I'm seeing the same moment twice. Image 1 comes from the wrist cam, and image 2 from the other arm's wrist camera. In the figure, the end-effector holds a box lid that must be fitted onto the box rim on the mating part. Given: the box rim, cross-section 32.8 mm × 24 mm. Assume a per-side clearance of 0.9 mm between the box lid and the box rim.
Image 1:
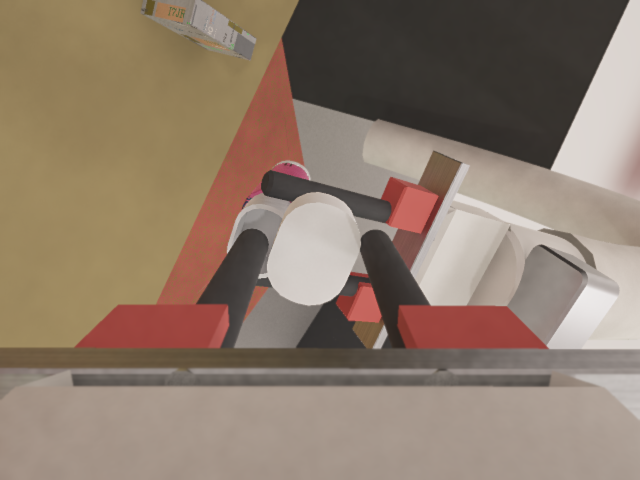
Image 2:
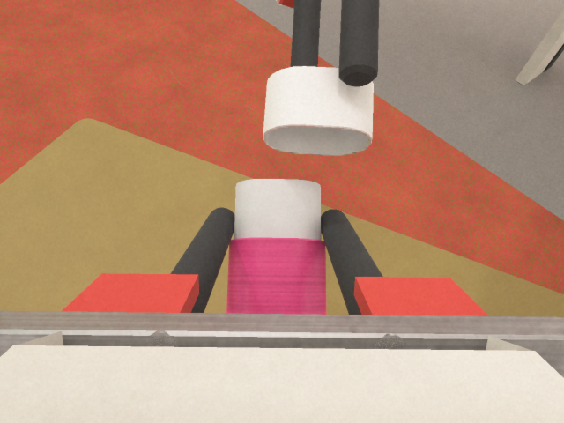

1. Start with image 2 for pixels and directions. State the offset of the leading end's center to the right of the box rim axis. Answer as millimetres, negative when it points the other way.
13.9

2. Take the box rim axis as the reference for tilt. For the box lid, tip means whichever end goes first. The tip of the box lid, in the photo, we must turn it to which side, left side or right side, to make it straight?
right

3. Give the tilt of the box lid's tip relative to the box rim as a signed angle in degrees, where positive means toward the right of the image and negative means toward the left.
-2.9°

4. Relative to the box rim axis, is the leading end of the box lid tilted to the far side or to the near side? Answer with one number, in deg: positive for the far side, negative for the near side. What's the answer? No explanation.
1.4

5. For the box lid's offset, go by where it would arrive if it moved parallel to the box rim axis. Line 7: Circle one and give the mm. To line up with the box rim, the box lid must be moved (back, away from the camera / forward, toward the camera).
Back, away from the camera, 19.2 mm

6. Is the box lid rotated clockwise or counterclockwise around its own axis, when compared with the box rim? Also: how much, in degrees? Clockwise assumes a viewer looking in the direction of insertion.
1.8° clockwise

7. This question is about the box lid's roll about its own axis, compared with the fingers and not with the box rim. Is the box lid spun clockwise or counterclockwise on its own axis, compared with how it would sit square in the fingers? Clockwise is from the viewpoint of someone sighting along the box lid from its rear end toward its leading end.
Clockwise
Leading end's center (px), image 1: (313, 239)
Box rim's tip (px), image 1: (259, 242)
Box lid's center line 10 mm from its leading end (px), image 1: (313, 247)
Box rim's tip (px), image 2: (278, 187)
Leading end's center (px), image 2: (316, 142)
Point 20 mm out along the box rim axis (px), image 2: (279, 139)
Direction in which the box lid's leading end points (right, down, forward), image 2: [-0.06, 0.98, -0.16]
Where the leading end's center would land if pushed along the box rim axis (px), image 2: (316, 173)
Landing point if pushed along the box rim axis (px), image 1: (314, 230)
